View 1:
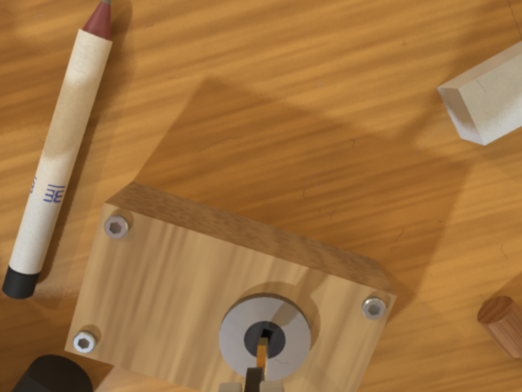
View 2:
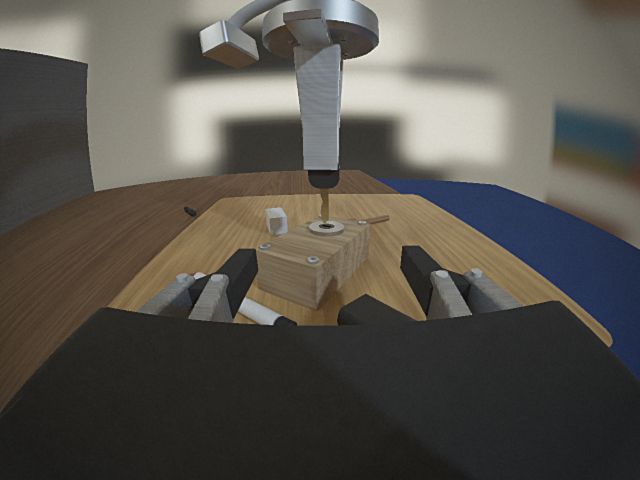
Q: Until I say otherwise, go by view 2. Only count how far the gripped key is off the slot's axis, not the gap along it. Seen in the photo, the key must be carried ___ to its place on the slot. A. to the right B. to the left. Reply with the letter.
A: A

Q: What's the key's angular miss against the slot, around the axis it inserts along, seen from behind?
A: 22 degrees counterclockwise

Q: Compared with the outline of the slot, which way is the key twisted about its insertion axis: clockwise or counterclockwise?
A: It's twisted counterclockwise.

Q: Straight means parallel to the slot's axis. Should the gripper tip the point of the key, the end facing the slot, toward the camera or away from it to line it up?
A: Toward the camera
